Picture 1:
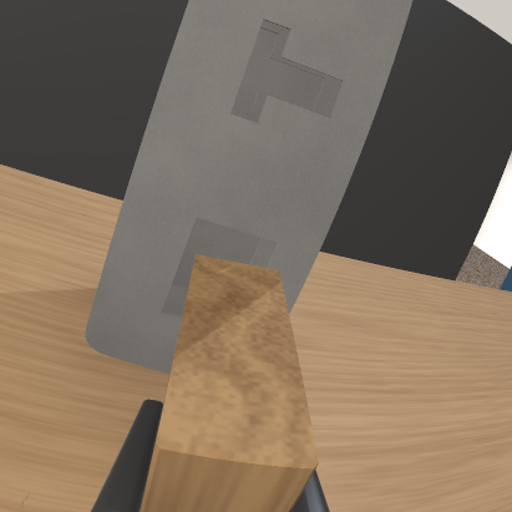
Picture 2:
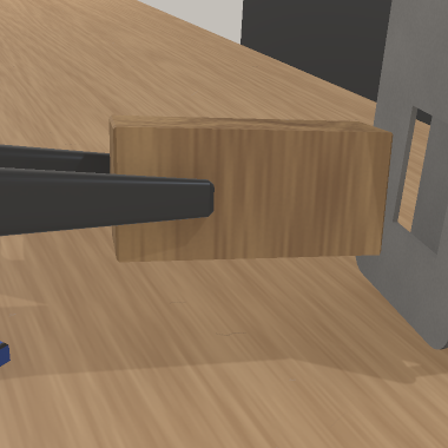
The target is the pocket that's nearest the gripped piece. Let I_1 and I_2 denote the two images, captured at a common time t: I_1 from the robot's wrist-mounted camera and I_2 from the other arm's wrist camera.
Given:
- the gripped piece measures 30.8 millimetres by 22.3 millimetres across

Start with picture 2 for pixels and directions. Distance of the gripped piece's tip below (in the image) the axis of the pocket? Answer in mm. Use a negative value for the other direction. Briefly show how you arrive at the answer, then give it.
Tip at (371, 186), pocket at (424, 181)
Gap along the axis ≈ 16.6 mm
Pushed straight in, it lands at (426, 185)
Its miss has a component of 3.8 px toward the bottom of the picture
Scale that way ≈ 3.73 px/mm
Offset = 3.8 / 3.73 = 1.0 mm
So: 1.0

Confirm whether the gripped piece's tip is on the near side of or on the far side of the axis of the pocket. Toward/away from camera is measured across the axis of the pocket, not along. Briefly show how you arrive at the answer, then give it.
Picture 2: tip at (371, 186), pocket at (424, 181)
Picture 1: tip at (225, 310), pocket at (218, 279)
Let g be the gap along the axis, d the offset away from picture 2's camera, and s the offset downward in picture 2
s ≈ 1.0 mm
In picture 2 it looks 13.7 mm out along the axis: 0.86 g + 0.51 d = 13.7
In picture 1 it looks 1.2 mm across the axis (right is positive): -1.0 d - 0.06 s = 1.2
Solving: g = 16.7 mm, d = -1.3 mm
So: near side

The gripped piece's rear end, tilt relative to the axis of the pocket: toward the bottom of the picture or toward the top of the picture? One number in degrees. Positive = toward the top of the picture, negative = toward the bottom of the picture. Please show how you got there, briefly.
Tip at (371, 186)
30 mm back along its center line: (259, 186)
If it were straight, that would be at (262, 189)
The difference has a component of 2.7 px toward the top of the picture
At about 4.04 px/mm, that's 2.7 / 4.04 = 0.7 mm
Its rear end leans asin(0.7 / 30) = 1° that way, so its tip points toward the bottom of the picture
So: 1

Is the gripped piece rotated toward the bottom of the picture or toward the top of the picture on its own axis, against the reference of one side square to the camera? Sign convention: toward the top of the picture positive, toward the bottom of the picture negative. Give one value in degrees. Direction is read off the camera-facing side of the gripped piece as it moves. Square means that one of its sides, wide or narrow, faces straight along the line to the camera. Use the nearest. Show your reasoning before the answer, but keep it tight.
Across its tip, its midline runs from (365, 240) to (376, 129)
Square to the camera, that would run from (370, 242) to (372, 128)
So it's rolled about 12° toward the bottom of the picture
So: -12

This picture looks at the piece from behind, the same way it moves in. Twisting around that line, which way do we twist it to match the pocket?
Clockwise.

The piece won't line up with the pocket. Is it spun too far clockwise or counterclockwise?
It's spun 8° too far counterclockwise.

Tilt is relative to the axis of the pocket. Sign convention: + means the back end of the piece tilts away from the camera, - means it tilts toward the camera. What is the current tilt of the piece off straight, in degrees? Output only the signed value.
+4

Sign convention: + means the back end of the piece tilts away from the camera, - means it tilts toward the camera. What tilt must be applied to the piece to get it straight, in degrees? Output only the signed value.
-4
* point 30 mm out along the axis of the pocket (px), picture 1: (222, 335)
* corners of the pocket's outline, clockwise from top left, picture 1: (196, 217), (279, 243), (238, 334), (161, 312)
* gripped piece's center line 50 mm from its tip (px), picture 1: (218, 445)
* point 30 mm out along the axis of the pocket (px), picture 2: (321, 183)
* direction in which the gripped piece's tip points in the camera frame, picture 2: [0.96, -0.04, 0.27]
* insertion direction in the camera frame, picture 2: [0.94, -0.07, 0.32]
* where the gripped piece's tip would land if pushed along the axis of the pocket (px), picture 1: (222, 282)

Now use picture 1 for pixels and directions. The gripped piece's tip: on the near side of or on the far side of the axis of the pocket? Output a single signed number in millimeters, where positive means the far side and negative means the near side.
1.1

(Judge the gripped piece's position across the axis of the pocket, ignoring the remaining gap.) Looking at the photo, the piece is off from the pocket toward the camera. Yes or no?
No
